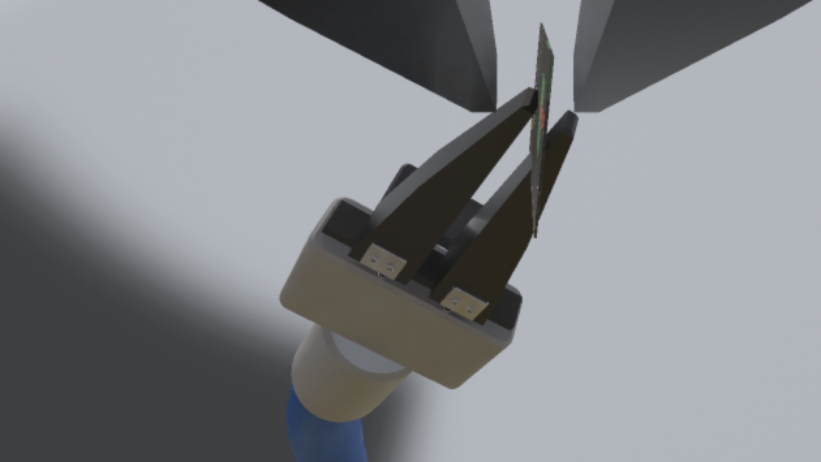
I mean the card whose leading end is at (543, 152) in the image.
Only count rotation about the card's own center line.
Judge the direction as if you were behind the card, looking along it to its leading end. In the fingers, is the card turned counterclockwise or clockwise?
clockwise
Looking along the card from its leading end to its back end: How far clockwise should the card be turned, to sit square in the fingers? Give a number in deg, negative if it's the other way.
28
